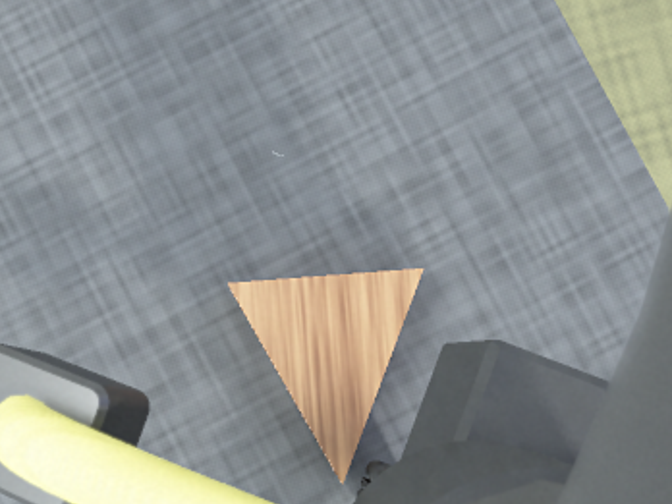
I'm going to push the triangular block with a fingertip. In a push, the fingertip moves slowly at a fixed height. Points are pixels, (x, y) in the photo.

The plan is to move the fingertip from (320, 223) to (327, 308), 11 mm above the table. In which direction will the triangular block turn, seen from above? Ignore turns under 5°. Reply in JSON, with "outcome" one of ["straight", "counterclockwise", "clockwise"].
{"outcome": "straight"}
